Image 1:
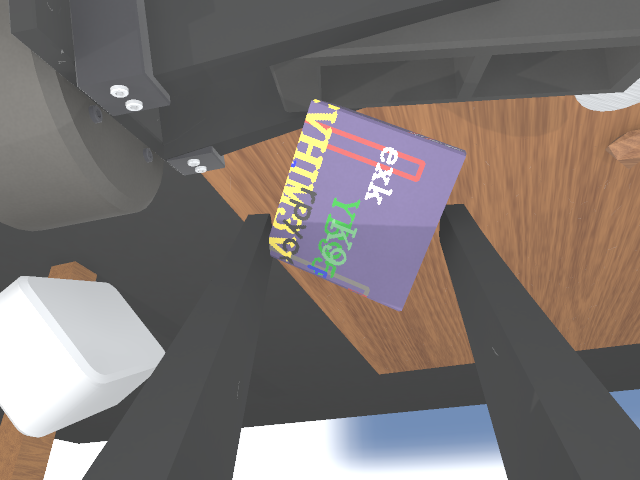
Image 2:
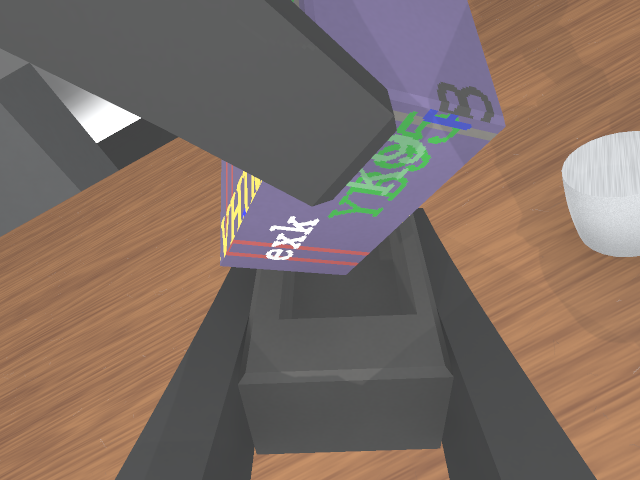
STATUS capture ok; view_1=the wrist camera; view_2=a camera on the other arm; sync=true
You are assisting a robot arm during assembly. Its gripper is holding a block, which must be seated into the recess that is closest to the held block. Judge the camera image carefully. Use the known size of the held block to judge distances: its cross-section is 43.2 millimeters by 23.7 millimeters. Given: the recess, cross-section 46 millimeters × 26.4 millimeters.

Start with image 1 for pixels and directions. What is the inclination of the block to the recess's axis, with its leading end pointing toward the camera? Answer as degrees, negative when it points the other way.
24
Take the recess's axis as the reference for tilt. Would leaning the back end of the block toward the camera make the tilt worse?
No
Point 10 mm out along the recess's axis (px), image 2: (342, 205)
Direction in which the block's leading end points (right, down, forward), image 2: [-0.38, 0.43, 0.81]
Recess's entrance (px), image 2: (344, 241)
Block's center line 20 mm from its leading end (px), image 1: (369, 192)
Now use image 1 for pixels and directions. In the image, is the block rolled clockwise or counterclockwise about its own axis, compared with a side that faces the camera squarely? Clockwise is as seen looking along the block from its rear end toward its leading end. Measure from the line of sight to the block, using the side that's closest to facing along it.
Counterclockwise
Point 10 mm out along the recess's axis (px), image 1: (393, 113)
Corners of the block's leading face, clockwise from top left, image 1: (315, 99), (336, 104), (465, 150), (464, 152)
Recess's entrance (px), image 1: (391, 83)
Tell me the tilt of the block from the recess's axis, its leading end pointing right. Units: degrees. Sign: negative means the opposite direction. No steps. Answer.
24
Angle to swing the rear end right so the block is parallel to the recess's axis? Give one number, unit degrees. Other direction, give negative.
24
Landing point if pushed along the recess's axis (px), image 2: (289, 247)
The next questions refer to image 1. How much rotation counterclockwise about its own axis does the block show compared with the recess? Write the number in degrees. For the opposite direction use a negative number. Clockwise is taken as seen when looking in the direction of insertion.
9
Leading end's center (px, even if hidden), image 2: (279, 173)
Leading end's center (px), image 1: (393, 126)
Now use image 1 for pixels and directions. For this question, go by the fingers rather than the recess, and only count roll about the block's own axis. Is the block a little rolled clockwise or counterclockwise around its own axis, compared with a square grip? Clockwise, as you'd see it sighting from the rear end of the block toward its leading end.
Counterclockwise
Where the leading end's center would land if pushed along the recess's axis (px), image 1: (390, 63)
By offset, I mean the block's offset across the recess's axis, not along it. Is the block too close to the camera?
Yes.
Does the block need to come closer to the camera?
No.
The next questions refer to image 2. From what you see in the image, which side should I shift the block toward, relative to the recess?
The right
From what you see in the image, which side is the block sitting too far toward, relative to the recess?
The left
